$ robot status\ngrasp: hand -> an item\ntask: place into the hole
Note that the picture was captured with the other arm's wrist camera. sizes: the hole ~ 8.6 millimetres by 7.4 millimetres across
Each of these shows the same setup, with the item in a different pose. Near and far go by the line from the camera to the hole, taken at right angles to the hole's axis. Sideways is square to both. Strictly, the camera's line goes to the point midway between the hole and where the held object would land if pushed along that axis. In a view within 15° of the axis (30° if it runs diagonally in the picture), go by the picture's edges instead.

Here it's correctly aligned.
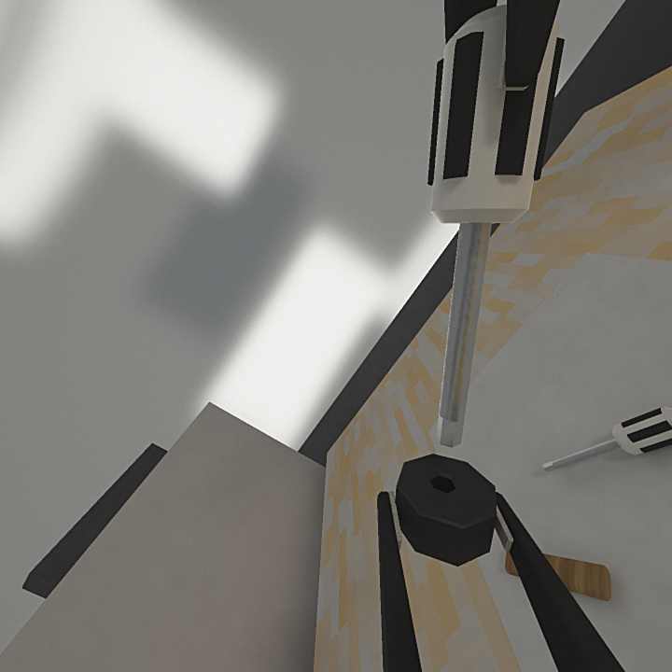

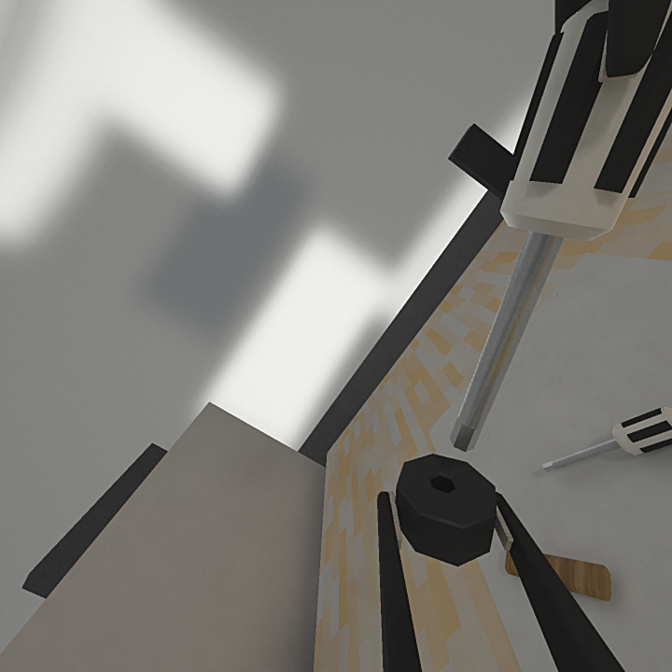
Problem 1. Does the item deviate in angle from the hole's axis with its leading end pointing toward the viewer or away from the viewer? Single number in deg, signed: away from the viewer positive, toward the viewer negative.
3
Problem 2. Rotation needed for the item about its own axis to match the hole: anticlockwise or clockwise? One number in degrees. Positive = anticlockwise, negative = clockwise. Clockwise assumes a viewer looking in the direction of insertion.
-1
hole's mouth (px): [443, 481]
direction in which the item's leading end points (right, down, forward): [-0.15, 0.89, 0.42]

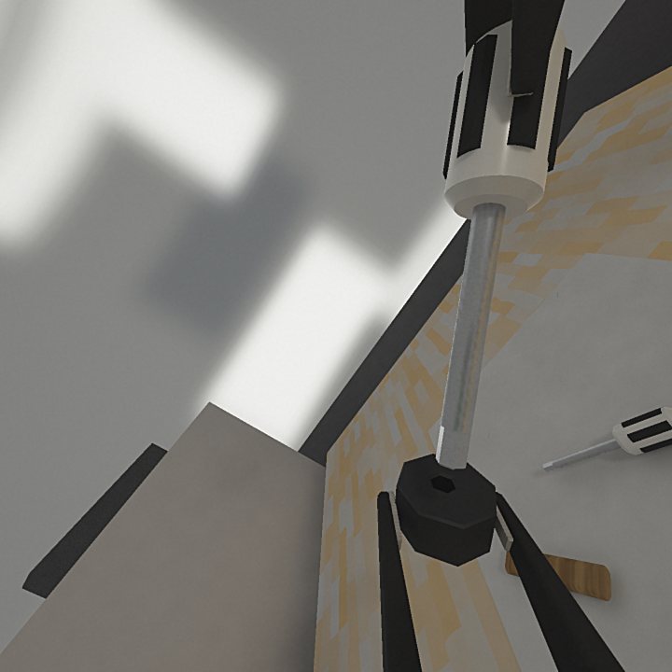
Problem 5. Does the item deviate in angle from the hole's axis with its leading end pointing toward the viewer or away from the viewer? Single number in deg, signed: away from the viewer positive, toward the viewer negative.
-19
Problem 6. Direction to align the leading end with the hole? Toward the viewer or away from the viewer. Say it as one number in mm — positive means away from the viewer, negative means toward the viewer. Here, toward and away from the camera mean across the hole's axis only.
22
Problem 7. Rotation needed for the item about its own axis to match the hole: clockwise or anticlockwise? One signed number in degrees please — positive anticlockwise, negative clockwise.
7
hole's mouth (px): [443, 481]
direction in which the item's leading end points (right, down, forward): [-0.15, 0.99, 0.01]

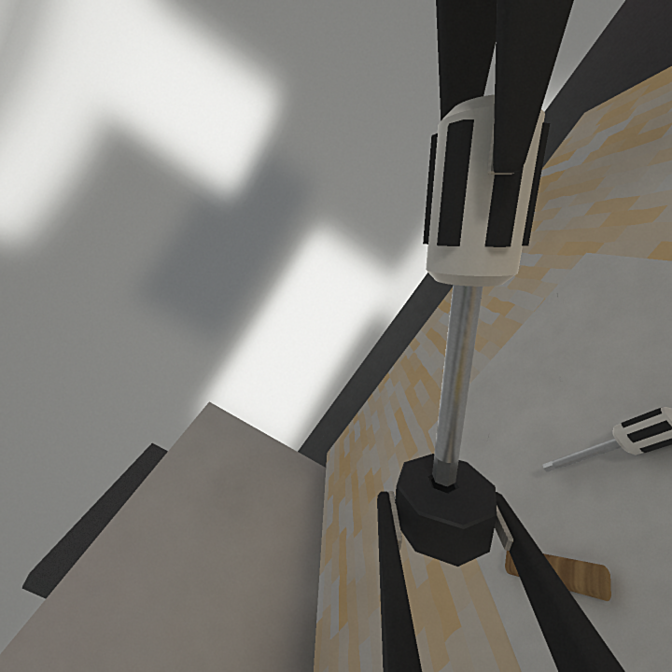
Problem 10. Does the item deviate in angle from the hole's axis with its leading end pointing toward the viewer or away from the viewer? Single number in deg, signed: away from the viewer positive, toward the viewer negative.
0
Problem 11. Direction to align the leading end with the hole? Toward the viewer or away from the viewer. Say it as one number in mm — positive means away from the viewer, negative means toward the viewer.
0
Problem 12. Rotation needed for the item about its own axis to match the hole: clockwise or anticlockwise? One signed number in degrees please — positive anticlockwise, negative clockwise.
0
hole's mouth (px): [443, 481]
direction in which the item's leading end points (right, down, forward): [0.00, 0.95, 0.31]

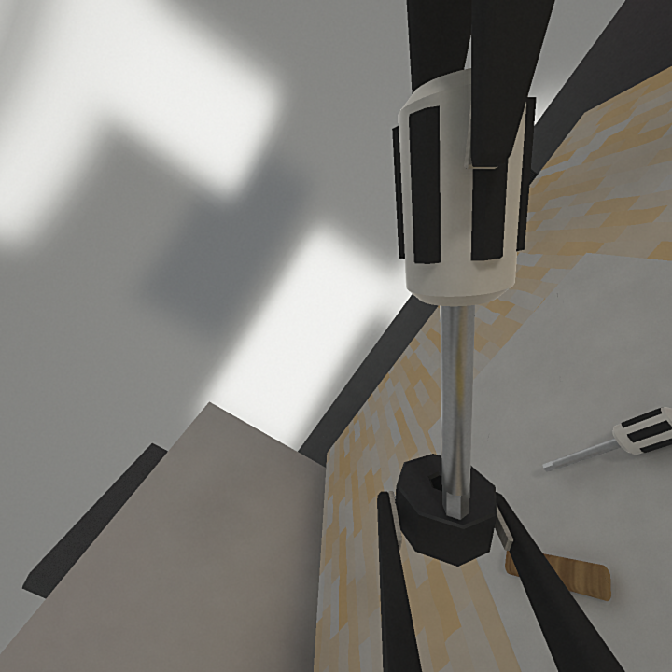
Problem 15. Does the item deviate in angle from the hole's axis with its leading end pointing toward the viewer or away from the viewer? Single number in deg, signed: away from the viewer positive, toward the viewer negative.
5
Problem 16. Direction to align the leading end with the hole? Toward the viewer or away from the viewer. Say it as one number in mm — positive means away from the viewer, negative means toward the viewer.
12
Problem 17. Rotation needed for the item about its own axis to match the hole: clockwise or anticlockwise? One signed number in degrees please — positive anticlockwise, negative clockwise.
-1
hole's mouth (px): [443, 481]
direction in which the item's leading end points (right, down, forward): [0.12, 0.93, 0.35]

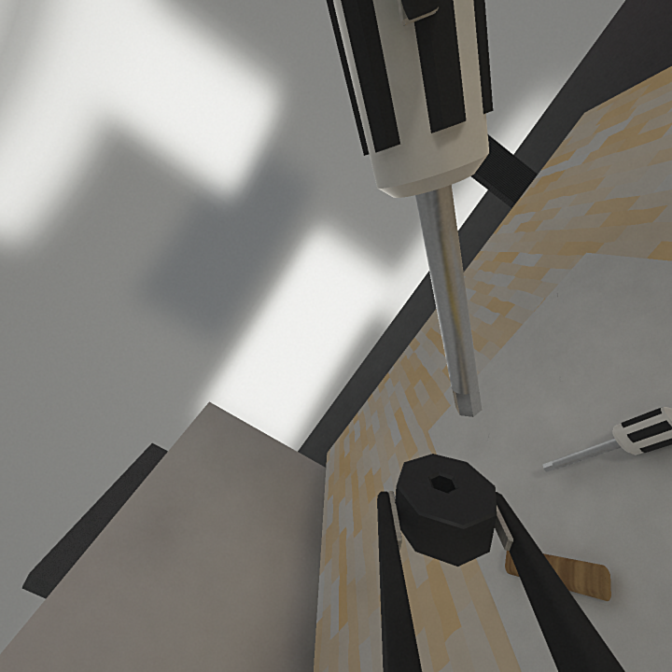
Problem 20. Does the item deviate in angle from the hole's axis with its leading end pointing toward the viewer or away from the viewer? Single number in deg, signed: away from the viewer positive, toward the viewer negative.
16
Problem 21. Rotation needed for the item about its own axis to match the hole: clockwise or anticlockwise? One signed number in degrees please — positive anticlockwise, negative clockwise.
0
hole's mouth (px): [443, 481]
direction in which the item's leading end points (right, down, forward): [0.30, 0.84, 0.45]

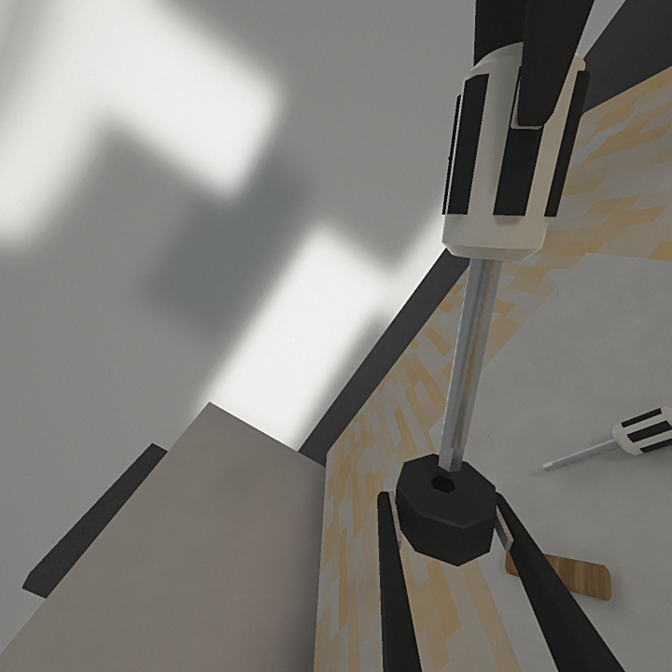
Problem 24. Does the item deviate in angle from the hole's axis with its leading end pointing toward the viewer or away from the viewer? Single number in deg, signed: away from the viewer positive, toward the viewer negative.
1
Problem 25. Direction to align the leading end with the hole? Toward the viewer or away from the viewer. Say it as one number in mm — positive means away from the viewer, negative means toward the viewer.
1
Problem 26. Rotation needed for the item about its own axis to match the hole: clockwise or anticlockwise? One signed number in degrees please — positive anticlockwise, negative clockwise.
17
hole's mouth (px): [443, 481]
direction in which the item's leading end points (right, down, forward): [-0.03, 0.94, 0.35]

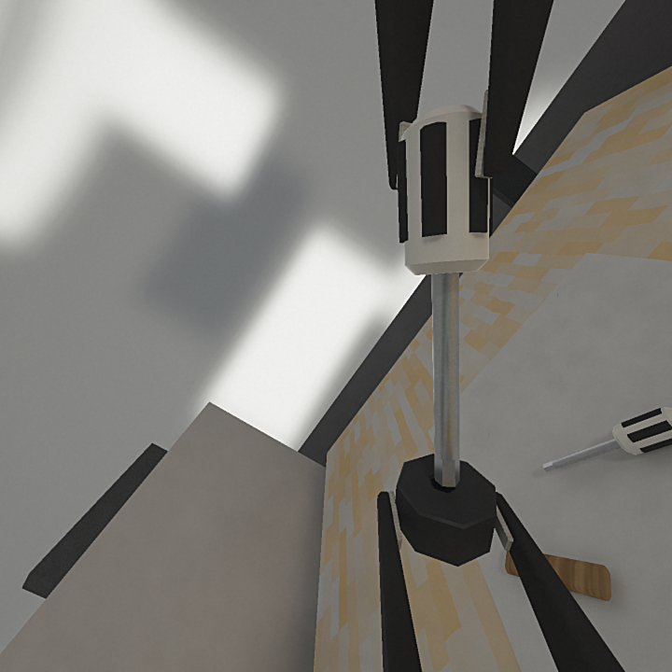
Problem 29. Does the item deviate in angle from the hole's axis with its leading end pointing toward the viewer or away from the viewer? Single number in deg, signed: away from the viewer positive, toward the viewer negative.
-7
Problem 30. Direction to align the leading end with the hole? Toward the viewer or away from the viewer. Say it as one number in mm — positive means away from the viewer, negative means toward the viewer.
3
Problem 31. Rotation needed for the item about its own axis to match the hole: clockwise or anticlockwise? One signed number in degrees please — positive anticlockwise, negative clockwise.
-21
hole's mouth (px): [443, 481]
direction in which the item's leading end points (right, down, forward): [0.06, 0.99, 0.16]
